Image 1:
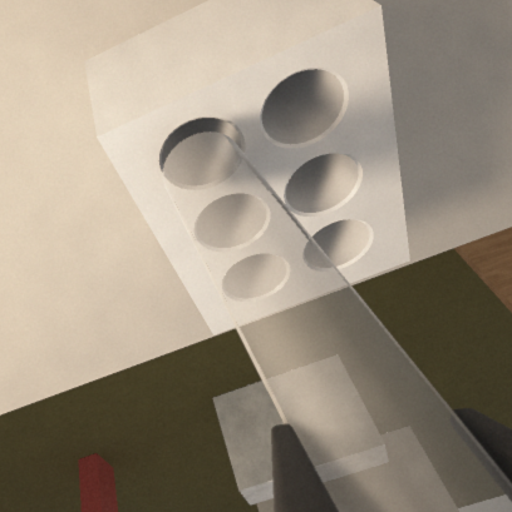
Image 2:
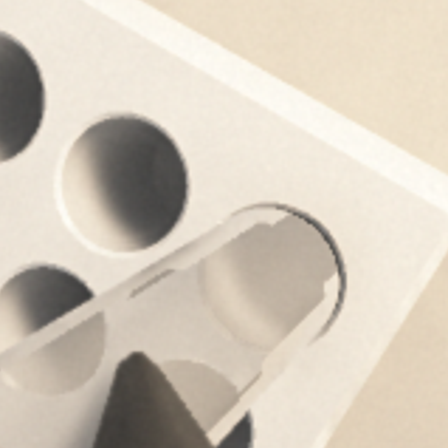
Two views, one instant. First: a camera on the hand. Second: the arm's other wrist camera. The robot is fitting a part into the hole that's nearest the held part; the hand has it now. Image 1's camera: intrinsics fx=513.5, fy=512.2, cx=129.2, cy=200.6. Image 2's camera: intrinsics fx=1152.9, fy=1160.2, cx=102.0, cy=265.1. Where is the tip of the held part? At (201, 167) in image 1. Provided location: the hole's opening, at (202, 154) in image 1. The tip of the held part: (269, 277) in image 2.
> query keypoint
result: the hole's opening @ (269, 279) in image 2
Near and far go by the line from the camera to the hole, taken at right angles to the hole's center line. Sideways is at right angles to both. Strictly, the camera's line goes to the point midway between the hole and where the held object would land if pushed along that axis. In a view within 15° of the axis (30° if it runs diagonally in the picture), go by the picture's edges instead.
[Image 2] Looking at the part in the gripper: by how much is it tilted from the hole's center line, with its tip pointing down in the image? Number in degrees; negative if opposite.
-4
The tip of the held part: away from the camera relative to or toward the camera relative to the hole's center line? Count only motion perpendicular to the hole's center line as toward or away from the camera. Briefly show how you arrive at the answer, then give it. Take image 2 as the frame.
Image 2: tip at (269, 277), hole at (269, 279)
Image 1: tip at (201, 167), hole at (202, 154)
Let g be the gap along the axis, d the offset away from image 2's camera, and s the offset downward in image 2
s ≈ -0.3 mm
In image 2 it looks -0.1 mm out along the axis: 0.28 g + 0.96 d = -0.1
In image 1 it looks 3.8 mm out along the axis: 0.6 g + 0.42 d - 0.68 s = 3.8
Solving: g = 7.6 mm, d = -2.3 mm
Answer: Toward
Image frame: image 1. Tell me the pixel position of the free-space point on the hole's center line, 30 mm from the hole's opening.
(225, 206)
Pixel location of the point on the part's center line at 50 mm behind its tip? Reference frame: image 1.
(261, 260)
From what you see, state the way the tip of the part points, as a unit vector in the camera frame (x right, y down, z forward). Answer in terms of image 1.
[-0.22, -0.56, 0.80]
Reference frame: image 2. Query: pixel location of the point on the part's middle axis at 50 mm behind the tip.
(184, 347)
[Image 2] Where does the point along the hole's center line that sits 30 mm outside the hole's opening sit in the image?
(229, 300)
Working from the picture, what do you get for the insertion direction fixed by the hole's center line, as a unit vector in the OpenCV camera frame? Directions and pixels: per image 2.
[0.38, -0.12, 0.92]
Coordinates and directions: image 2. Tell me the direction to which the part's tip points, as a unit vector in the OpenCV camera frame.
[0.41, -0.22, 0.89]
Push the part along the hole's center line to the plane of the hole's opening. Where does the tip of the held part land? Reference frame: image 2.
(278, 273)
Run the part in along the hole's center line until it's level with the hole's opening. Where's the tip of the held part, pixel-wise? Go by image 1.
(196, 155)
